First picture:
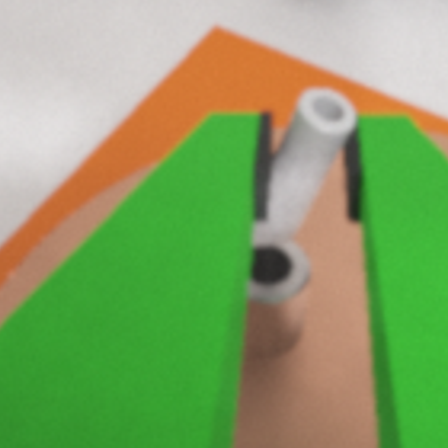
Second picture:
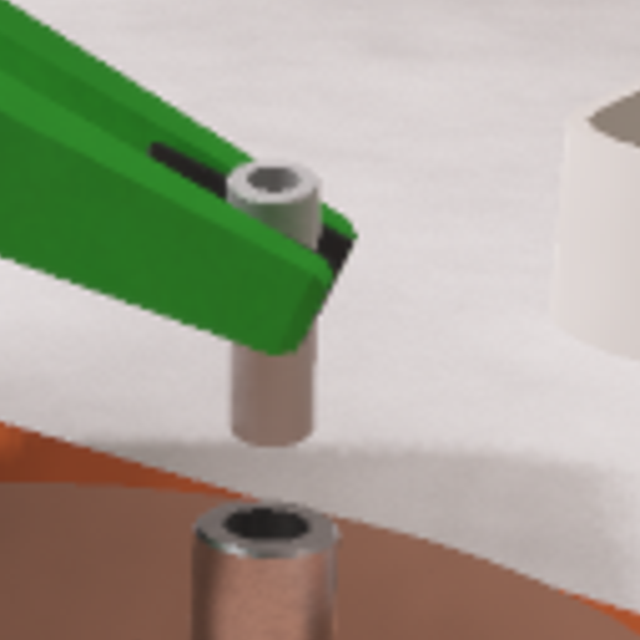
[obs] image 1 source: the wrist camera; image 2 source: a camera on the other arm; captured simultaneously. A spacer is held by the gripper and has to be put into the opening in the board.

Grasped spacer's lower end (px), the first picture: (271, 223)
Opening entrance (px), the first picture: (267, 264)
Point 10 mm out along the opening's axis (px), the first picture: (272, 211)
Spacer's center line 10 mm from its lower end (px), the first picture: (298, 168)
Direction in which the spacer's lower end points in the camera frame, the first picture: [-0.32, 0.65, 0.69]
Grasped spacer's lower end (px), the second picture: (272, 423)
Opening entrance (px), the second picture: (267, 525)
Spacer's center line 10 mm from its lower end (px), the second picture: (272, 301)
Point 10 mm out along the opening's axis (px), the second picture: (273, 393)
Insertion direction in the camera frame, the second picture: [-0.07, 0.93, 0.35]
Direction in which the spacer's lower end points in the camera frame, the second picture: [-0.05, 0.82, 0.57]
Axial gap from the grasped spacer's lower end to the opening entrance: 0.0078 m
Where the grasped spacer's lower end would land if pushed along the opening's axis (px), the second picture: (267, 525)
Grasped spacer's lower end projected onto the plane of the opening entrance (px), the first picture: (267, 264)

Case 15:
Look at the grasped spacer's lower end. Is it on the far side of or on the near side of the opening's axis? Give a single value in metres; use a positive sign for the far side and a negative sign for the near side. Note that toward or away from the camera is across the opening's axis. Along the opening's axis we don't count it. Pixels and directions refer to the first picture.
0.0000

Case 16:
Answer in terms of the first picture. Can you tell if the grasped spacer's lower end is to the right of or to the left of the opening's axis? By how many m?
0.0000 m

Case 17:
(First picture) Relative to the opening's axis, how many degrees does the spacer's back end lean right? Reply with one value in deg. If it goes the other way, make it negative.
14

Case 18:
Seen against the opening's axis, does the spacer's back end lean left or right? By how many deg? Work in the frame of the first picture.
14° right

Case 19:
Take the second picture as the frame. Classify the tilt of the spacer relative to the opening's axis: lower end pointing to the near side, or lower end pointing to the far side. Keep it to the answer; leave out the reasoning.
Far side

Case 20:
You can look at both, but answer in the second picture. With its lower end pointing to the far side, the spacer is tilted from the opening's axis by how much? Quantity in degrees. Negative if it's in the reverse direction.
14
